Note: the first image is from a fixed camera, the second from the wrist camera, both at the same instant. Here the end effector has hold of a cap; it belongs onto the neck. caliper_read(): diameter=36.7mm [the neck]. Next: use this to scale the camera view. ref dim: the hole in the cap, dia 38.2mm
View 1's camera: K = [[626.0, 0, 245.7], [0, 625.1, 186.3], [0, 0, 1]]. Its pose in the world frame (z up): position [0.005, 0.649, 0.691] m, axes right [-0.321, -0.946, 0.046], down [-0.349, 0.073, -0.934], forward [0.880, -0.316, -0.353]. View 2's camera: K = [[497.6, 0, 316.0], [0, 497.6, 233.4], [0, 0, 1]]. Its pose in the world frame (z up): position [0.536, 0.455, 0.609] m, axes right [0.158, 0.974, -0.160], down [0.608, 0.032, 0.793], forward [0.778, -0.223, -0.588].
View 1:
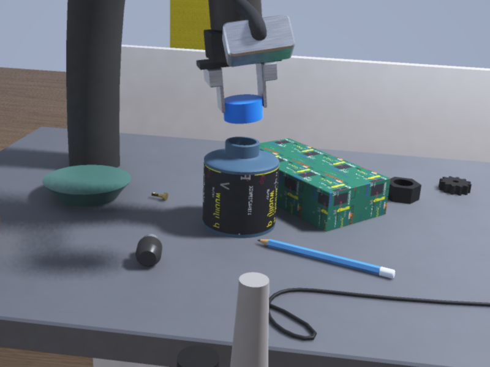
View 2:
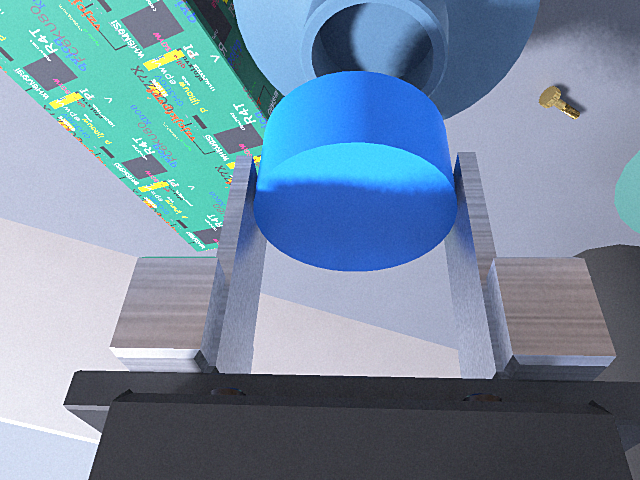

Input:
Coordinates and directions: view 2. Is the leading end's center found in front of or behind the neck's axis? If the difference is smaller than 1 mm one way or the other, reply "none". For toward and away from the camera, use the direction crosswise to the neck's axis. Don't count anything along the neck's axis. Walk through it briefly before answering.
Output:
View 2: leading end at (354, 147), neck at (371, 61)
View 1: leading end at (243, 118), neck at (242, 141)
Let g be the gap along the axis, d the offset away from view 2's camera, and s the offset to the right in view 2
s ≈ -0.8 mm
In view 2 it looks 18.9 mm out along the axis: 0.56 g + 0.83 d = 18.9
In view 1 it looks 24.3 mm out along the axis: 0.96 g + 0.28 d - 0.03 s = 24.3
Solving: g = 23.2 mm, d = 7.1 mm
So: behind
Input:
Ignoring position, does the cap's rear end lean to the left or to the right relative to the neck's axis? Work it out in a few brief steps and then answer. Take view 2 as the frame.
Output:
Leading end at (354, 147)
20 mm back along its center line: (353, 214)
If it were straight, that would be at (342, 213)
The difference has a component of 10.9 px to the right
At about 4.84 px/mm, that's 10.9 / 4.84 = 2.3 mm
Its rear end leans asin(2.3 / 20) = 7° that way, so its leading end points to the left
So: right
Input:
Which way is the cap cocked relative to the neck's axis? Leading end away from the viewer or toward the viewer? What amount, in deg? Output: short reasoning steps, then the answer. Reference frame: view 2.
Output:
Leading end at (354, 147)
20 mm back along its center line: (353, 214)
If it were straight, that would be at (342, 213)
The difference has a component of 0.7 px toward the viewer
At about 3.03 px/mm, that's 0.7 / 3.03 = 0.2 mm
Its rear end leans asin(0.2 / 20) = 1° that way, so its leading end points away from the viewer
So: away, 1°
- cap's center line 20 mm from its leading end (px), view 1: (242, 99)
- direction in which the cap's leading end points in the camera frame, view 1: [0.07, 0.92, 0.37]
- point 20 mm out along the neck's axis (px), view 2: (362, 114)
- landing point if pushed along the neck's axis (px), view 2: (364, 85)
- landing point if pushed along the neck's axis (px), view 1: (242, 139)
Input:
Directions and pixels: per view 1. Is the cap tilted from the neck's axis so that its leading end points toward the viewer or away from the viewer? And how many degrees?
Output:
away, 1°
